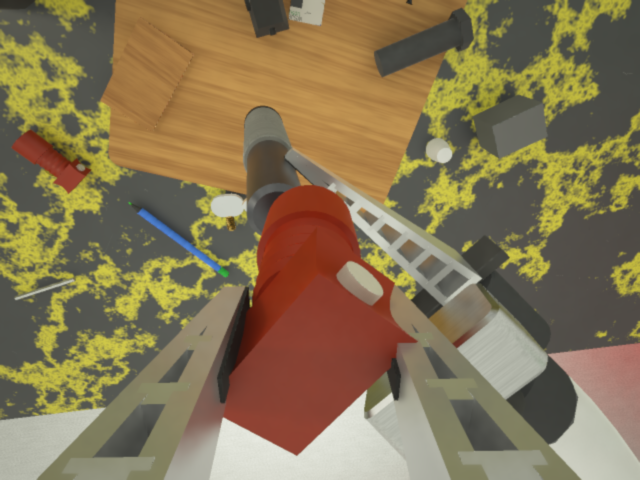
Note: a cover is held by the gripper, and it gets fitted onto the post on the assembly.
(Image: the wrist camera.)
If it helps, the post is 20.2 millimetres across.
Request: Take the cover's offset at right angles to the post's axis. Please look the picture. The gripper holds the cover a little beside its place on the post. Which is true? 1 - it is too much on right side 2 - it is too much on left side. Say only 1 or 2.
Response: 1
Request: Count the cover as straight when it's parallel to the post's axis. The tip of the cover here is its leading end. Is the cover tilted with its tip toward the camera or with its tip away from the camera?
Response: It's tilted 6° with its tip away from the camera.
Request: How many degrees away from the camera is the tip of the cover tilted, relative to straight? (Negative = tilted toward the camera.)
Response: 6°
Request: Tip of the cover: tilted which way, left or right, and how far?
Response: 7° to the right
